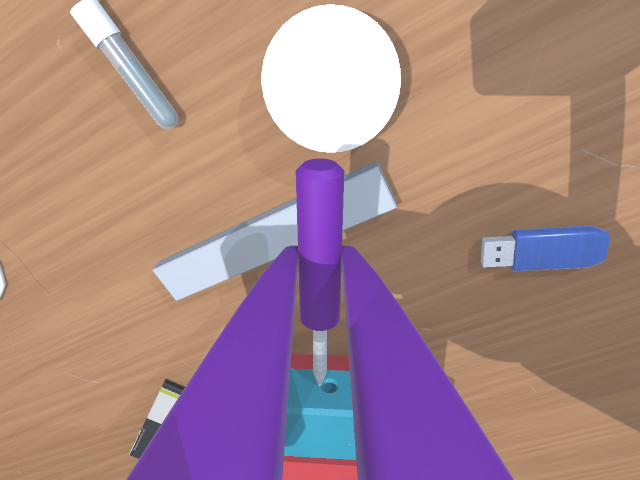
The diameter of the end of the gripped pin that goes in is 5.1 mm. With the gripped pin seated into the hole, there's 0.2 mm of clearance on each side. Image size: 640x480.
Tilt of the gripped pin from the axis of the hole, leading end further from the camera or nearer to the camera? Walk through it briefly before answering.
If it were straight, the gripped pin would be seen about 44° from end-on
It's seen about 41° from end-on
Its tail end leans 44 - 41 = 3° nearer to the camera, so its leading end points further from the camera
=> Further
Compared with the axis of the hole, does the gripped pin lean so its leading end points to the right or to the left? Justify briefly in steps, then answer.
Leading end at (320, 385)
50 mm back along its center line: (320, 280)
If it were straight, that would be at (313, 275)
The difference has a component of 5.9 px to the right
At about 3.03 px/mm, that's 5.9 / 3.03 = 1.9 mm
Its tail end leans asin(1.9 / 50) = 2° that way, so its leading end points to the left
=> Left
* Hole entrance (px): (329, 385)
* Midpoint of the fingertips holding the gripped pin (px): (320, 250)
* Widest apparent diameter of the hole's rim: 14 px
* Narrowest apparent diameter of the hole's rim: 11 px
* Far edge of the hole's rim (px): (329, 380)
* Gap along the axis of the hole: 0.2 mm
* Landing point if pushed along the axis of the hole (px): (320, 386)
